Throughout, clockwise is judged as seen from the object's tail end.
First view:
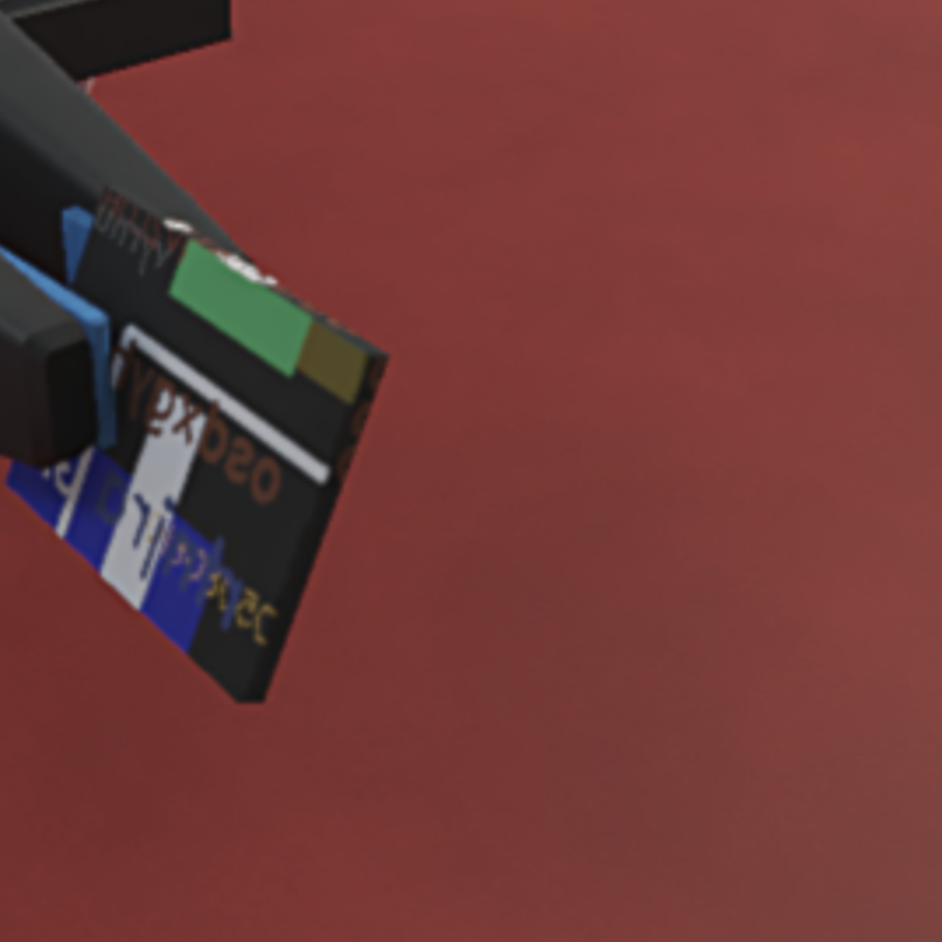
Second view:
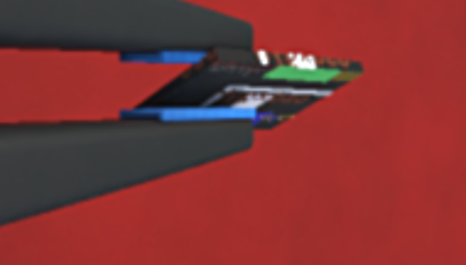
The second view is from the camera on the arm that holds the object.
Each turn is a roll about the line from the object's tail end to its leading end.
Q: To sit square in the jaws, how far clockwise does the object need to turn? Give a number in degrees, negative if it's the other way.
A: 25
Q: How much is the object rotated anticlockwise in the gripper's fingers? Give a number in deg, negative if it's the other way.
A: 25
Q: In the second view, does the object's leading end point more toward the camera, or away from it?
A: away
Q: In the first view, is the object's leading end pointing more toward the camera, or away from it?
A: toward
